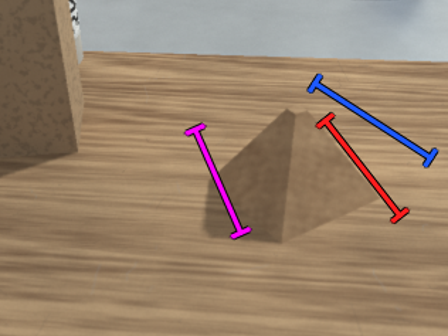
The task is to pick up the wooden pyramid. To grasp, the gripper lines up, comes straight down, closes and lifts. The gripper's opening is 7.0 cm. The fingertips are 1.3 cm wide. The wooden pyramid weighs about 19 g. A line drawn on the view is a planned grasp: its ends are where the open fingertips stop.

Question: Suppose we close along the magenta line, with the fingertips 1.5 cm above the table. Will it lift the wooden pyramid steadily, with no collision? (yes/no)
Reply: no
